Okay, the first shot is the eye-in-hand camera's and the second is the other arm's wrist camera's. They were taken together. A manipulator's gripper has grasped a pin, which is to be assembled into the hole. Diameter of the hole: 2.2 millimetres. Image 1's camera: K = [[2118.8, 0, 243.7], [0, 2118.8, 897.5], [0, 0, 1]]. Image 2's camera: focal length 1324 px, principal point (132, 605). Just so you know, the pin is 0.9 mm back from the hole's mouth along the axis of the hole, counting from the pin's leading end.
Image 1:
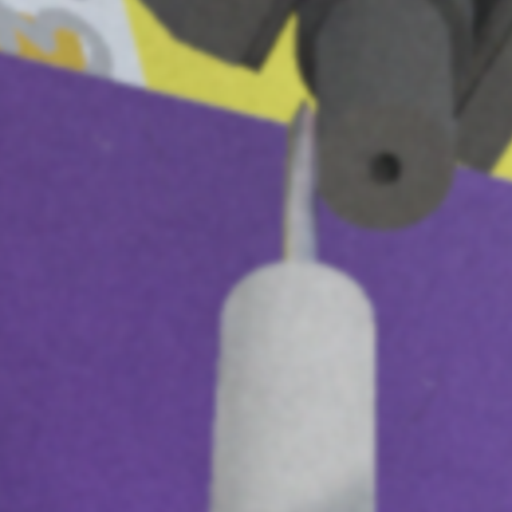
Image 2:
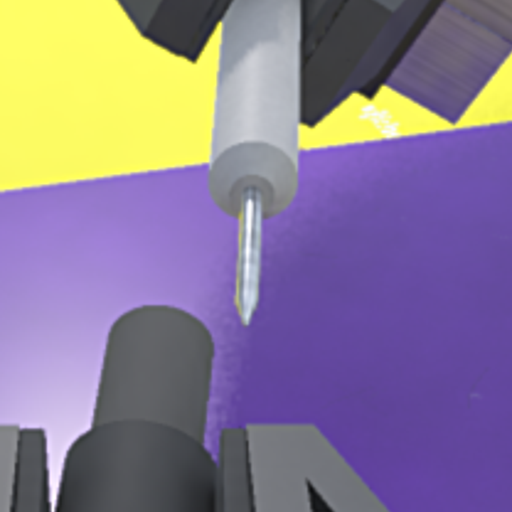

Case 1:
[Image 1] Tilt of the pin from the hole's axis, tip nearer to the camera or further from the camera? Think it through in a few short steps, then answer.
Tip at (304, 100)
30 mm back along its center line: (293, 451)
If it were straight, that would be at (292, 423)
The difference has a component of 28.5 px further from the camera
At about 16.04 px/mm, that's 28.5 / 16.04 = 1.8 mm
Its back end leans asin(1.8 / 30) = 3° that way, so its tip points nearer to the camera
=> Nearer
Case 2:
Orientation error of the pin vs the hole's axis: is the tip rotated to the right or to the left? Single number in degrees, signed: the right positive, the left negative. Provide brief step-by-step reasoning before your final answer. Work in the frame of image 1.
Tip at (304, 100)
30 mm back along its center line: (293, 451)
If it were straight, that would be at (292, 423)
The difference has a component of 0.3 px to the right
At about 19.99 px/mm, that's 0.3 / 19.99 = 0.0 mm
Its back end leans asin(0.0 / 30) = 0° that way
=> 0
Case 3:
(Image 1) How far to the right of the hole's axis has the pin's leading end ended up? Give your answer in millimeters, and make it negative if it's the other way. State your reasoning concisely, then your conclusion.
Tip at (304, 100), hole at (384, 168)
Gap along the axis ≈ 0.9 mm
Pushed straight in, it lands at (304, 92)
Its miss has a component of 80.7 px to the left
Scale that way ≈ 16.74 px/mm
Offset = 80.7 / 16.74 = 4.8 mm
=> -4.8
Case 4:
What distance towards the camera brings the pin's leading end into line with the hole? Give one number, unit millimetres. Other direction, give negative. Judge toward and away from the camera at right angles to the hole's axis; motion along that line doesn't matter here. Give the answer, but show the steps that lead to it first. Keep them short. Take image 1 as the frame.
Image 1: tip at (304, 100), hole at (384, 168)
Image 2: tip at (245, 325), hole at (160, 346)
Let g be the gap along the axis, d the offset away from image 1's camera, and s the offset to the right in image 1
s ≈ -4.8 mm
In image 1 it looks -4.0 mm out along the axis: 0.53 g + 0.85 d + 0.03 s = -4.0
In image 2 it looks 2.6 mm out along the axis: 0.67 g - 0.68 d + 0.29 s = 2.6
Solving: g = 0.8 mm, d = -5.1 mm
=> -5.1
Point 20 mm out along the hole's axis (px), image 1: (386, 372)
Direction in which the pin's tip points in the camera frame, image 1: [0.04, -0.81, 0.59]
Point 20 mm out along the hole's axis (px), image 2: (183, 194)
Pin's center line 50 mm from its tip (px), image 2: (260, 19)
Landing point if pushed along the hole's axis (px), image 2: (244, 333)
